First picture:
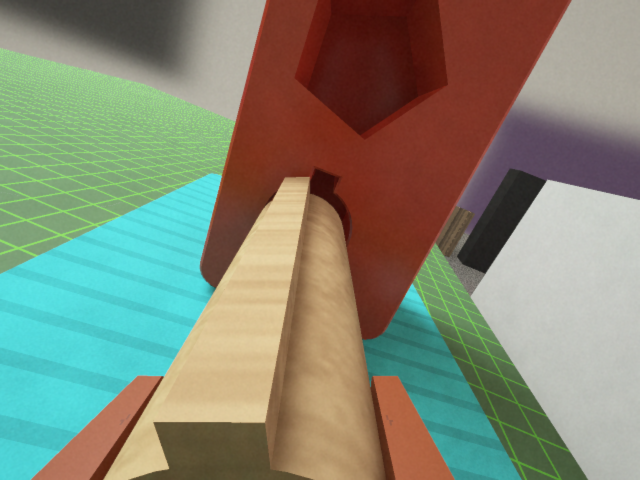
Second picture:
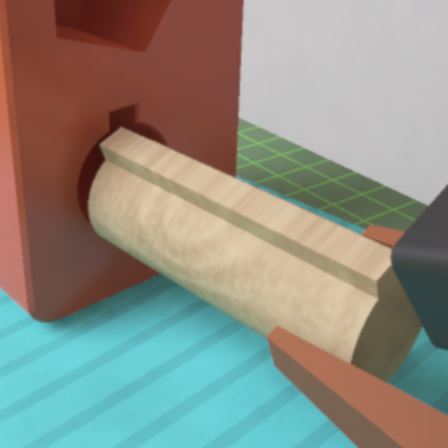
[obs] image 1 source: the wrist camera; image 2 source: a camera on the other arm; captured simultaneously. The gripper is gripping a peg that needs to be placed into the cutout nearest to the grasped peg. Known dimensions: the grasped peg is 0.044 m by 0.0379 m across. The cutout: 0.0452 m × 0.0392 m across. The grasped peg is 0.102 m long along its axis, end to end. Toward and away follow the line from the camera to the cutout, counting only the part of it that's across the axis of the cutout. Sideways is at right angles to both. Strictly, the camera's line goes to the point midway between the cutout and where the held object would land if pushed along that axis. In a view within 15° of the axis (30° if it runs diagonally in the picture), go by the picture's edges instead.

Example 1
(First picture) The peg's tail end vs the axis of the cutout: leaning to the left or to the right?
Right
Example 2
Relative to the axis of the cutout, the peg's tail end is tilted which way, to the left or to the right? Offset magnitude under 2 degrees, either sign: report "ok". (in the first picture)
Right
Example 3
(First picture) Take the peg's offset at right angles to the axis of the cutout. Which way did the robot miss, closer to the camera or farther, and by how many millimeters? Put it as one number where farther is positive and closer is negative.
+2.3 mm
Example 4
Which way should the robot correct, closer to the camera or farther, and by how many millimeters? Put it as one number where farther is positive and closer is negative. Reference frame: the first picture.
-2.3 mm
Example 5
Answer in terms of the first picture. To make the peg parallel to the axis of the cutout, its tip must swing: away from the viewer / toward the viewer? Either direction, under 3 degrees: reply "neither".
neither
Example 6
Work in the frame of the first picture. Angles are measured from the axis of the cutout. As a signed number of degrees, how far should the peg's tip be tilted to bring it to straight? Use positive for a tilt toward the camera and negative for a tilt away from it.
-2°
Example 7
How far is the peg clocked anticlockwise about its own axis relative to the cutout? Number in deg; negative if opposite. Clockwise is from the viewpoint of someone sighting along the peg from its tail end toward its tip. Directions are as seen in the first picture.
21
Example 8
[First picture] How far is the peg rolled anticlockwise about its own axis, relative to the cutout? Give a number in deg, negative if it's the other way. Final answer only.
21
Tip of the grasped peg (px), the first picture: [299, 234]
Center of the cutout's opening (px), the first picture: [306, 227]
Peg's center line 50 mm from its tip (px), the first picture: [287, 304]
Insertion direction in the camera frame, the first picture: [0.06, -0.35, 0.93]
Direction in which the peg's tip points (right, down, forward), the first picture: [0.01, -0.40, 0.92]
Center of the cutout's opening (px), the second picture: [125, 178]
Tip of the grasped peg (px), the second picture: [131, 190]
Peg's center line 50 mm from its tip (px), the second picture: [240, 249]
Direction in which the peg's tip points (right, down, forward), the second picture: [-0.67, -0.35, 0.66]
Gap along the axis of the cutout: 5.4 mm
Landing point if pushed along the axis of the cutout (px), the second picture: [122, 185]
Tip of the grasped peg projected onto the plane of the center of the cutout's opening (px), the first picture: [301, 230]
